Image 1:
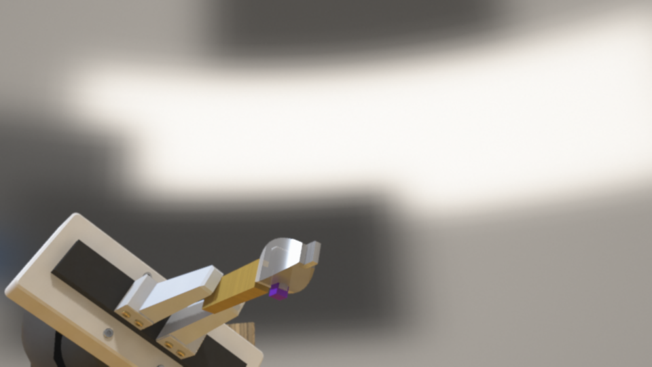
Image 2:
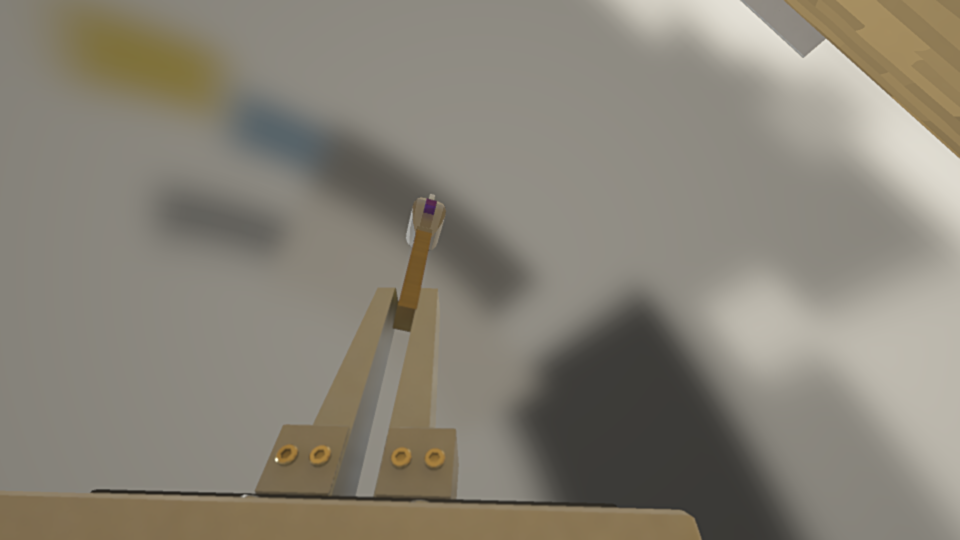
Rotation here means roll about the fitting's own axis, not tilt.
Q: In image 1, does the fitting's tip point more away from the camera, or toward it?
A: Toward
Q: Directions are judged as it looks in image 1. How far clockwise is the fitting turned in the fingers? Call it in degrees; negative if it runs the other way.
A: -17
